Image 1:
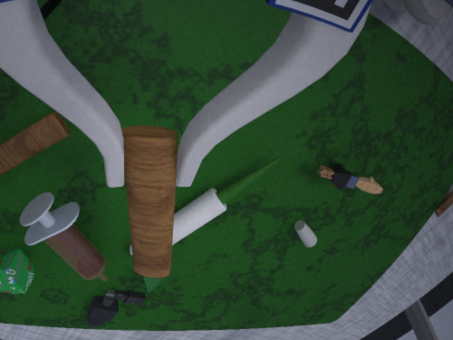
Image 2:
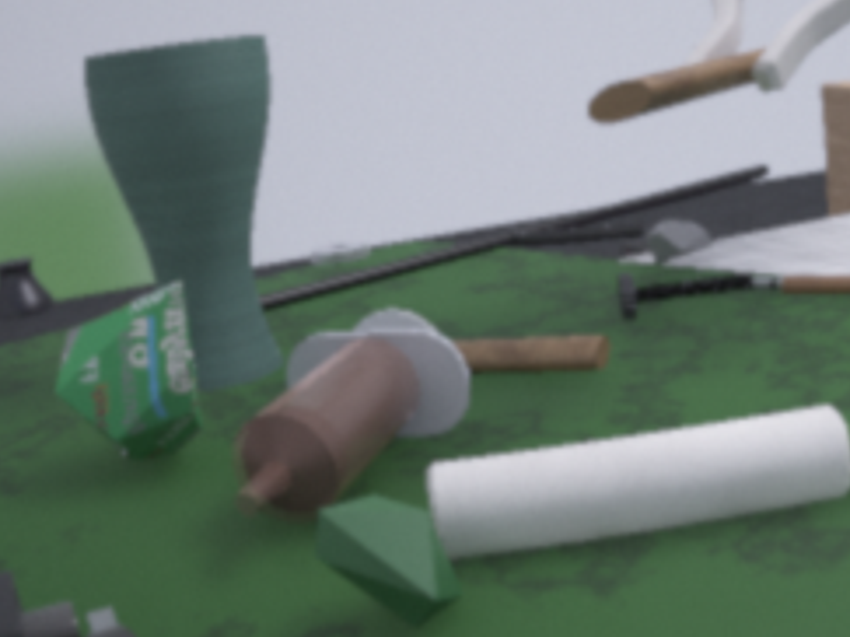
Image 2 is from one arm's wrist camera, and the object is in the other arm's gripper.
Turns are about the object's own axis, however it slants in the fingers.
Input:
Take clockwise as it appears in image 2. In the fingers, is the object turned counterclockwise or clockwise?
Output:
counterclockwise

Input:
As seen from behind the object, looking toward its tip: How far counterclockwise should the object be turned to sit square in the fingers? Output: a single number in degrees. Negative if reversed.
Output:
15

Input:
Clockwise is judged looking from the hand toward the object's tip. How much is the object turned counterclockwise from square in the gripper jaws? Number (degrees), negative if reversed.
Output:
-15

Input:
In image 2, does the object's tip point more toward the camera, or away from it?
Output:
toward

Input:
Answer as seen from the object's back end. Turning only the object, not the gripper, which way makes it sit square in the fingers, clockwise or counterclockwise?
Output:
counterclockwise
